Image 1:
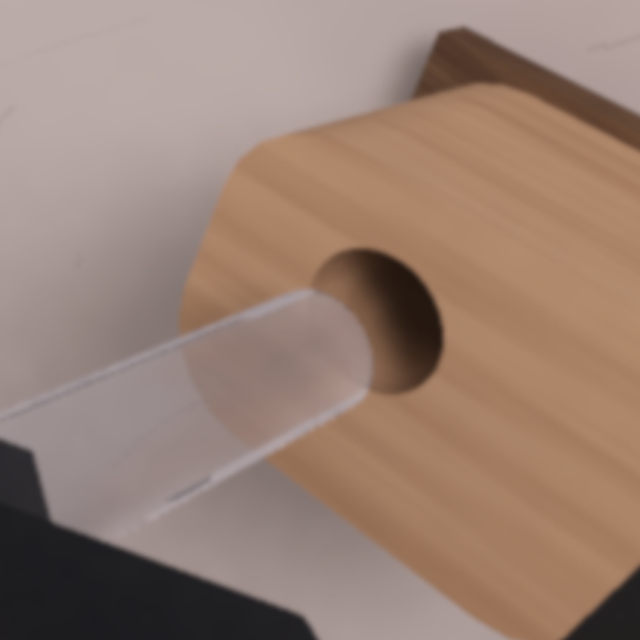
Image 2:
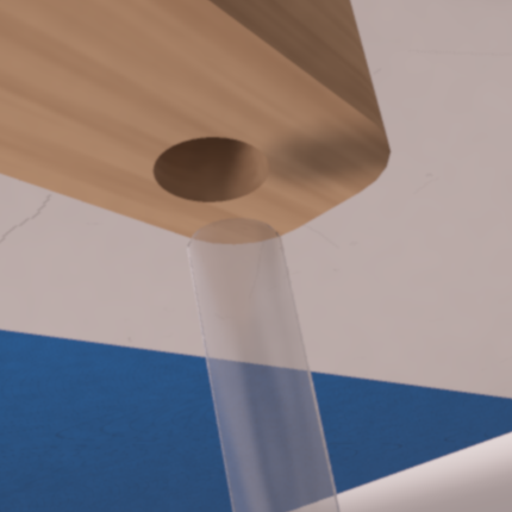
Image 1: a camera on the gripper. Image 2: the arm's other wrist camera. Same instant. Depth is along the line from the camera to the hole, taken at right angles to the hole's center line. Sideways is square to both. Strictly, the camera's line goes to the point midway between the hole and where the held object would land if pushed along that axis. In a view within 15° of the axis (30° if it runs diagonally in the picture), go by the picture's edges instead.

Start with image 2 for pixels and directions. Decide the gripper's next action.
It's lined up and straight, so guide it straight in.
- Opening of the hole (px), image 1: [374, 320]
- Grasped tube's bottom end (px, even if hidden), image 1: [320, 348]
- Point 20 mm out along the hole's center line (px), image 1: [278, 366]
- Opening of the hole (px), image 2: [213, 171]
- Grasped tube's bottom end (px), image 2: [234, 239]
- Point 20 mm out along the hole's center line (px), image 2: [240, 313]
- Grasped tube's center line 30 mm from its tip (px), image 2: [279, 472]
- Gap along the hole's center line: 10.2 mm
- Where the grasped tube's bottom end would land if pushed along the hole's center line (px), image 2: [220, 169]
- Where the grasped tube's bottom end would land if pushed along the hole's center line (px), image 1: [367, 326]

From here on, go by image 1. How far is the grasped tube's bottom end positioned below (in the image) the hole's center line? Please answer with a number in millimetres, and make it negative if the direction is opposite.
0.2

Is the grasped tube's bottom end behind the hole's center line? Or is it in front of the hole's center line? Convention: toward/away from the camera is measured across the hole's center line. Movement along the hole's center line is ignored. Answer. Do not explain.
Behind

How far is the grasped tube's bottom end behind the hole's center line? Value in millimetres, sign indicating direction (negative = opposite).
1.0
